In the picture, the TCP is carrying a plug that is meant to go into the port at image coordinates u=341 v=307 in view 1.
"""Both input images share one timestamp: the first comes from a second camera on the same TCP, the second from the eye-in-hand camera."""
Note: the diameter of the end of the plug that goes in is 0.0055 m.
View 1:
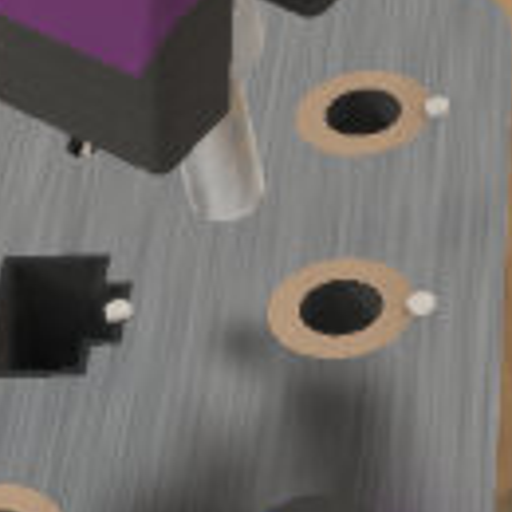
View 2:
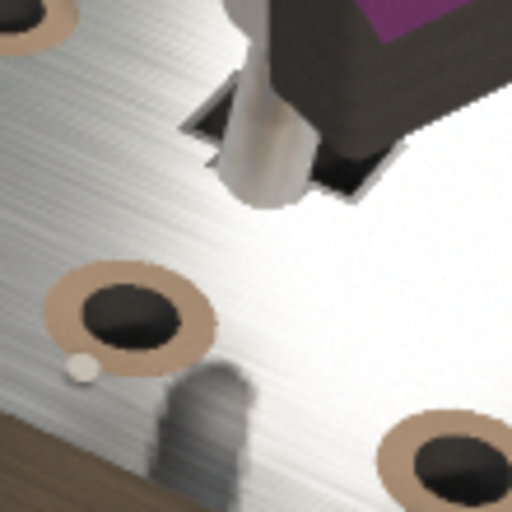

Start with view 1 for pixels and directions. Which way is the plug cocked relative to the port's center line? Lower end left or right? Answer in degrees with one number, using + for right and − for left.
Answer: 6
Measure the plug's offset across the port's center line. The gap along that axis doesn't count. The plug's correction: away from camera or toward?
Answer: Toward the camera.
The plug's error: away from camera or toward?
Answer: Away from the camera.
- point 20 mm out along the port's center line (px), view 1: (325, 50)
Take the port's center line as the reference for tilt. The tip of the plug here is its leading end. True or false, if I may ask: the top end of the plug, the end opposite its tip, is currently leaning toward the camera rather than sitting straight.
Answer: False
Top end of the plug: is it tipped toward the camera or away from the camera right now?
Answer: away
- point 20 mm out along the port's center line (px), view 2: (153, 13)
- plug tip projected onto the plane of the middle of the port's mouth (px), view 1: (238, 275)
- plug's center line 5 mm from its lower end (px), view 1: (214, 141)
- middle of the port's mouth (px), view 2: (130, 317)
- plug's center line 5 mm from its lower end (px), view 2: (277, 117)
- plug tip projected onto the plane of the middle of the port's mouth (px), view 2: (246, 274)
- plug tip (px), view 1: (230, 206)
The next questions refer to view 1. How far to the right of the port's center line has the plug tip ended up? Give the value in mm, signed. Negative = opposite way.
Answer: -7
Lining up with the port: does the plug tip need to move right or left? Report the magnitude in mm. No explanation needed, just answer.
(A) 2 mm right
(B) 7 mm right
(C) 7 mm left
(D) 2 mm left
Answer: B
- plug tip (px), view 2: (256, 192)
